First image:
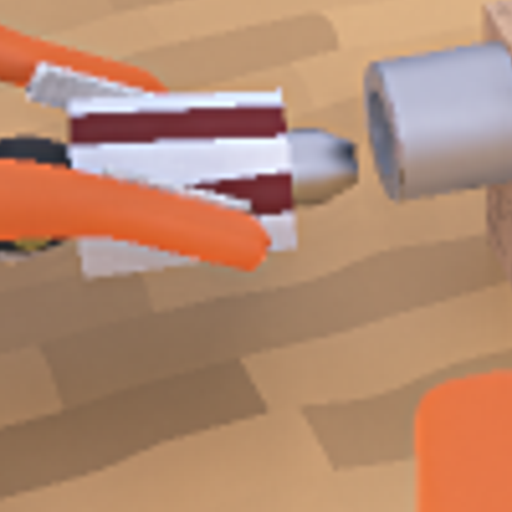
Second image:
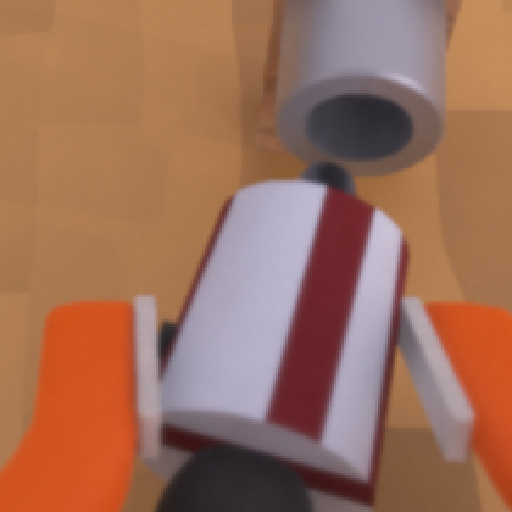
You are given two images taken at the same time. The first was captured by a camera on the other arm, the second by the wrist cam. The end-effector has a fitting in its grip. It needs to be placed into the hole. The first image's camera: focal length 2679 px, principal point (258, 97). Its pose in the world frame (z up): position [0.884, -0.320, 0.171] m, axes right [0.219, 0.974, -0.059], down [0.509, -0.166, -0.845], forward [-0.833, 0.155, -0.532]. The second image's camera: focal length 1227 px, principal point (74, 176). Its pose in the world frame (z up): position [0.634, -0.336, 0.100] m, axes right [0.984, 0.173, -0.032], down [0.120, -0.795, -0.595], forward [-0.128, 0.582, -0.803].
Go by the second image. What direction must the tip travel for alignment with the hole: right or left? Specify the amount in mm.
right, 2.5 mm

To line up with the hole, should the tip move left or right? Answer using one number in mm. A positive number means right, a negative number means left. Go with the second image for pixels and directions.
2.5

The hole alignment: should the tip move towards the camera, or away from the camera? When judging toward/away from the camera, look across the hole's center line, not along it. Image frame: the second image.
towards

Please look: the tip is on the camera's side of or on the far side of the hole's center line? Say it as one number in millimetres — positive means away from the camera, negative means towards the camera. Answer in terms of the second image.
4.5

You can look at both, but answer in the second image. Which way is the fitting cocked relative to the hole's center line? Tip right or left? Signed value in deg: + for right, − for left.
9

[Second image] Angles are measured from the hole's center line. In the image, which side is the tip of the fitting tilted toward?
Right
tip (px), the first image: (356, 162)
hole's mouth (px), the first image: (380, 132)
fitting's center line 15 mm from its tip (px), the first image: (221, 175)
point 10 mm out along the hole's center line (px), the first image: (292, 148)
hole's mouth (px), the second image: (358, 128)
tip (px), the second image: (328, 177)
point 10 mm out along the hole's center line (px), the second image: (354, 216)
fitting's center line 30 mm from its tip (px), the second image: (253, 461)
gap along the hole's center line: 2.5 mm
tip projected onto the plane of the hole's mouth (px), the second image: (330, 156)
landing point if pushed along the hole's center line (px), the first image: (377, 158)
